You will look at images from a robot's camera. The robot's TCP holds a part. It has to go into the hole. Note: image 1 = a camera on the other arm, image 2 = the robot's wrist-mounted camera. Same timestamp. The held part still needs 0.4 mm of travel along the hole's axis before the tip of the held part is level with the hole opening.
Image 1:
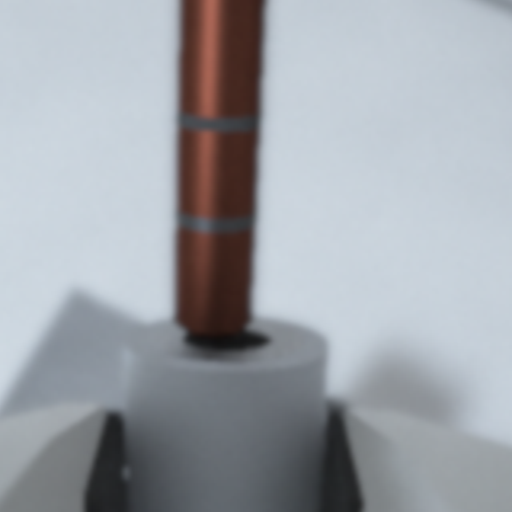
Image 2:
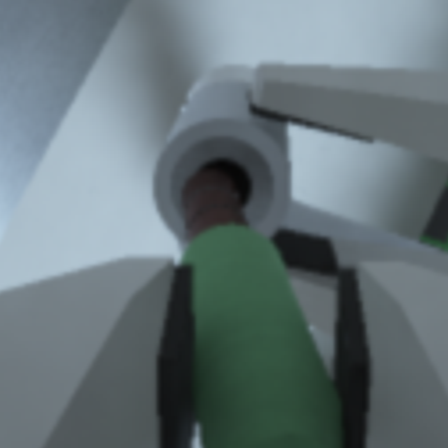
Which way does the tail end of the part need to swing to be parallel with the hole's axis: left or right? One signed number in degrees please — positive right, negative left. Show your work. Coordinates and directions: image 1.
Tip at (212, 329)
20 mm back along its center line: (220, 76)
If it were straight, that would be at (217, 73)
The difference has a component of 3.6 px right
At about 13.74 px/mm, that's 3.6 / 13.74 = 0.3 mm
Its tail end leans asin(0.3 / 20) = 1° that way, so its tip points left
=> -1
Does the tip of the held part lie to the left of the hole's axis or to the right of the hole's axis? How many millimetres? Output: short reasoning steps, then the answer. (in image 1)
Tip at (212, 329), hole at (226, 339)
Gap along the axis ≈ 0.4 mm
Pushed straight in, it lands at (212, 334)
Its miss has a component of 14.1 px left
Scale that way ≈ 12.81 px/mm
Offset = 14.1 / 12.81 = 1.1 mm
=> 1.1 mm left
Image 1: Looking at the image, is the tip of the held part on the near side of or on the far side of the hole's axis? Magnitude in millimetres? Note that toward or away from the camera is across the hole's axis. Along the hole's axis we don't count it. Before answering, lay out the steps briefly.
Image 1: tip at (212, 329), hole at (226, 339)
Image 2: tip at (207, 194), hole at (222, 187)
Let g be the gap along the axis, d the offset away from image 1's camera, and s the offset to the right in image 1
s ≈ -1.1 mm
In image 1 it looks 0.8 mm out along the axis: 0.96 g + 0.28 d = 0.8
In image 2 it looks -1.5 mm across the axis (right is positive): -1.0 d + 0.03 s = -1.5
Solving: g = 0.4 mm, d = 1.5 mm
=> 1.5 mm to the far side
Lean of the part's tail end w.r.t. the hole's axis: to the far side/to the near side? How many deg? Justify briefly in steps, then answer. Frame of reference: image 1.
If it were straight, the part would be seen about 74° from end-on
It's seen about 67° from end-on
Its tail end leans 74 - 67 = 7° to the near side, so its tip points to the far side
=> 7° to the near side
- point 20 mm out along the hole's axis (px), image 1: (232, 80)
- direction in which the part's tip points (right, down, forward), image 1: [-0.04, 0.84, 0.54]
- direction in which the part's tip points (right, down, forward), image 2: [-0.11, -0.38, 0.92]
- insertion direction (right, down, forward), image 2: [0.01, -0.37, 0.93]
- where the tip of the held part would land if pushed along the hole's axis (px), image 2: (208, 194)
